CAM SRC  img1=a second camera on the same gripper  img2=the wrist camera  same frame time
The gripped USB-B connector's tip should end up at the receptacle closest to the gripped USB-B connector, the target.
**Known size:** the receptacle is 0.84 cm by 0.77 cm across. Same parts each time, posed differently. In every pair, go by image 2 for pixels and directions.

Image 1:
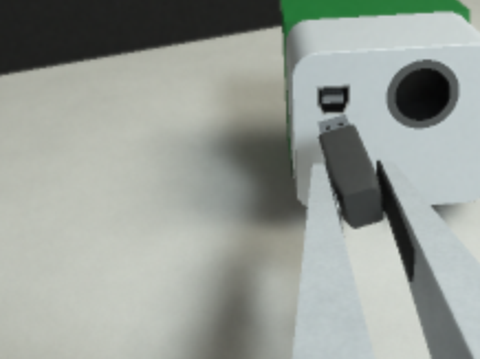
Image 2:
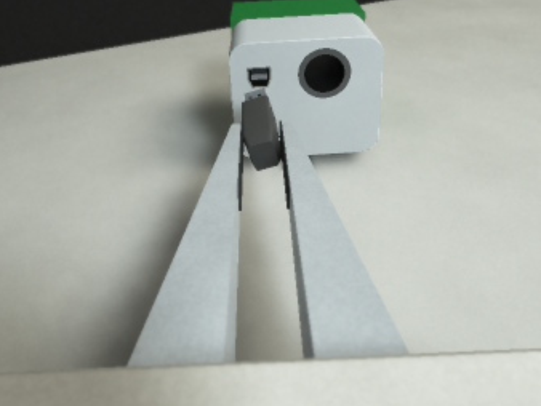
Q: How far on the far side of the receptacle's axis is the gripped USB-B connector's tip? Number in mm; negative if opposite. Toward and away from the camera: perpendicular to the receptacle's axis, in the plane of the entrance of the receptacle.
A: 3.3
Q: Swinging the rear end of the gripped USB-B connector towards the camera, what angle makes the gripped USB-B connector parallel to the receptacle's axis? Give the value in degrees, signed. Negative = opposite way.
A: -0.1
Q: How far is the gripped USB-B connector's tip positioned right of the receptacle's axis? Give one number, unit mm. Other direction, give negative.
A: -1.0
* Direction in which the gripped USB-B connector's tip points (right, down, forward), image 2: [-0.07, -0.44, 0.89]

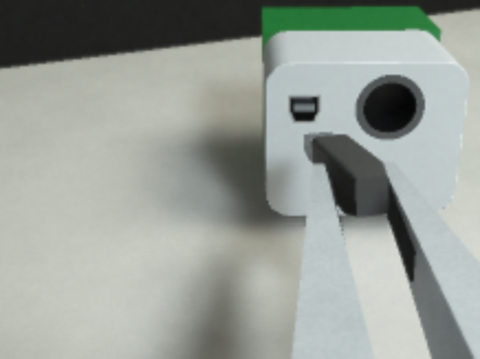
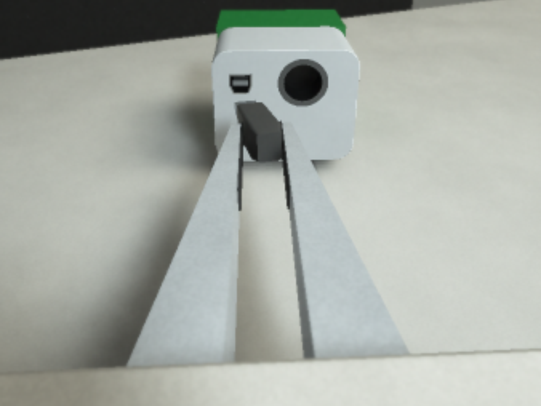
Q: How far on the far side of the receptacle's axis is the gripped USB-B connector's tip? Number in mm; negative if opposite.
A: 2.2
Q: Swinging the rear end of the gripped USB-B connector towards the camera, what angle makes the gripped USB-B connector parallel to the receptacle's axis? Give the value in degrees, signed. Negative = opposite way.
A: -9.9
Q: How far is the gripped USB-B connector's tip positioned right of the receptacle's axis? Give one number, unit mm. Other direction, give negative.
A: 2.3
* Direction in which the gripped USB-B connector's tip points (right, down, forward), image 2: [-0.22, -0.28, 0.93]

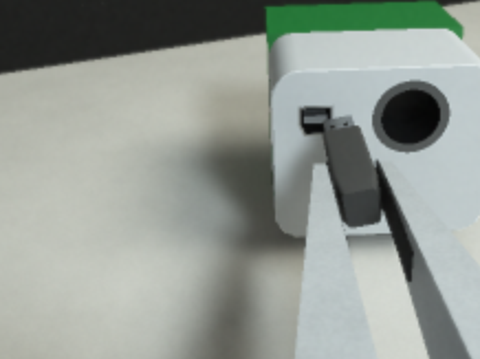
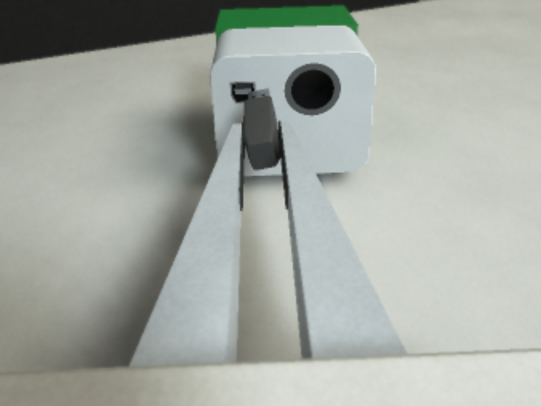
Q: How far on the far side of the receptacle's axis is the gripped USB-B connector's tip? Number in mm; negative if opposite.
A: 2.3
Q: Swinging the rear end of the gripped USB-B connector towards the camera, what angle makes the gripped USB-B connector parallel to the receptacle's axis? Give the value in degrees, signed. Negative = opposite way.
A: 0.0
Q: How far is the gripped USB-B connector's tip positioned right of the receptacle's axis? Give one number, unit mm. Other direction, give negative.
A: 6.6
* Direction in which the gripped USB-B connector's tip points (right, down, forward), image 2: [-0.04, -0.45, 0.89]

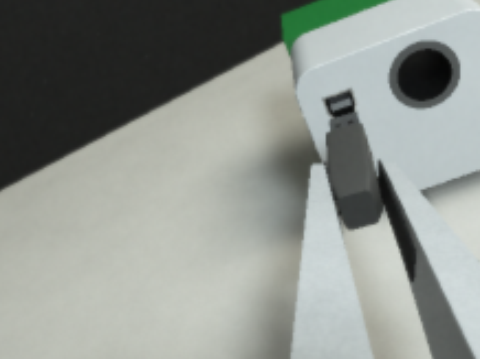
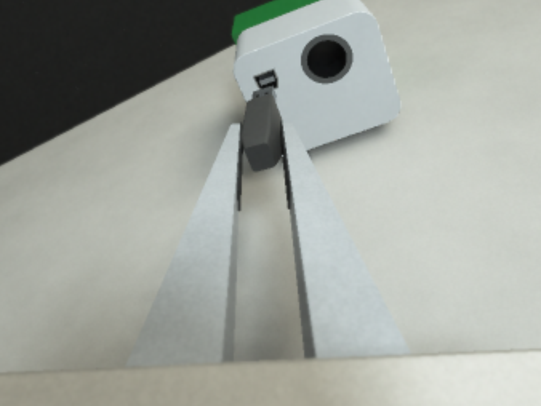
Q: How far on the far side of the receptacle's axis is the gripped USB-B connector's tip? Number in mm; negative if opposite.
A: -2.0
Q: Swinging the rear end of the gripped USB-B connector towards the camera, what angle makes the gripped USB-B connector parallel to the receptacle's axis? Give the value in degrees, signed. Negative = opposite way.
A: 1.4
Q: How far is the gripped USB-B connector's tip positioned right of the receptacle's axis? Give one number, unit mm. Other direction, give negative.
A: -0.7
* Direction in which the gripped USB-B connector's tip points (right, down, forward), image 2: [0.03, -0.47, 0.88]

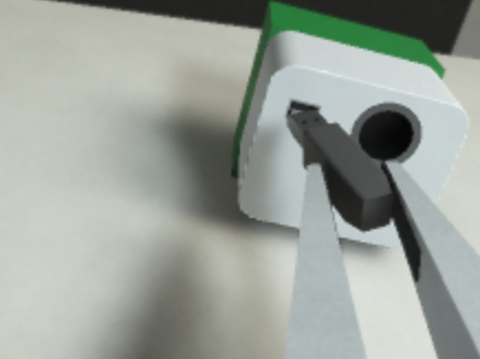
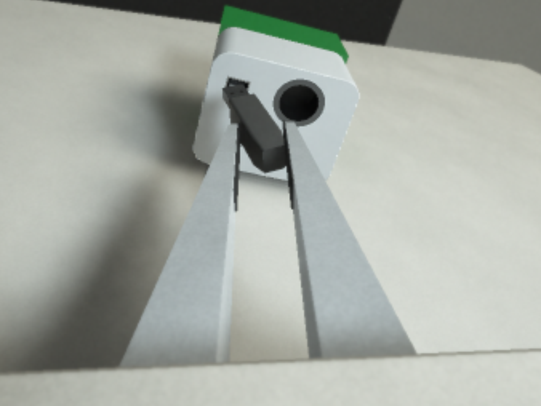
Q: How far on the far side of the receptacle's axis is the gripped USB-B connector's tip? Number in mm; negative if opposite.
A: -3.6
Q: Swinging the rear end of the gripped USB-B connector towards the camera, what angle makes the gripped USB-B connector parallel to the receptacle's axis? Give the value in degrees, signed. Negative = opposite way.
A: 4.0
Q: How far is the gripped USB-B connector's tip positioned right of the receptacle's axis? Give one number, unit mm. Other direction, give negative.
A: -1.3
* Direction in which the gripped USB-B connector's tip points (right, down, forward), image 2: [-0.36, -0.51, 0.78]

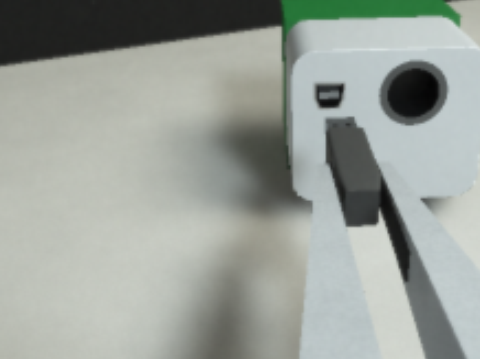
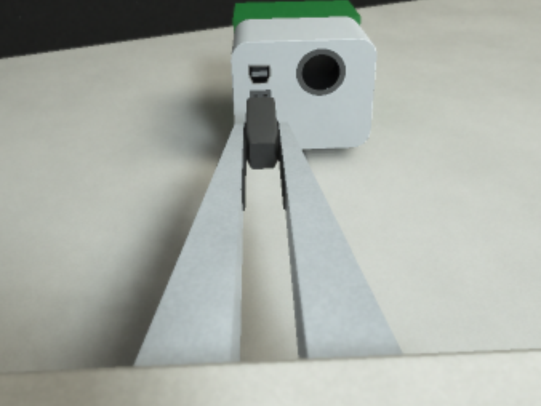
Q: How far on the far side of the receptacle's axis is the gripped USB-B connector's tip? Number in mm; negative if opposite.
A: 0.0
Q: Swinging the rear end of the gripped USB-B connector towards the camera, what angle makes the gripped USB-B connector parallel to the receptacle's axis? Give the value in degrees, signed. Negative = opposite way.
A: 0.0
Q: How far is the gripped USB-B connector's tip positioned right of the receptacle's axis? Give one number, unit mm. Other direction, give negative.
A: 0.0
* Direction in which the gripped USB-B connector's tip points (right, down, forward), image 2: [-0.04, -0.45, 0.89]
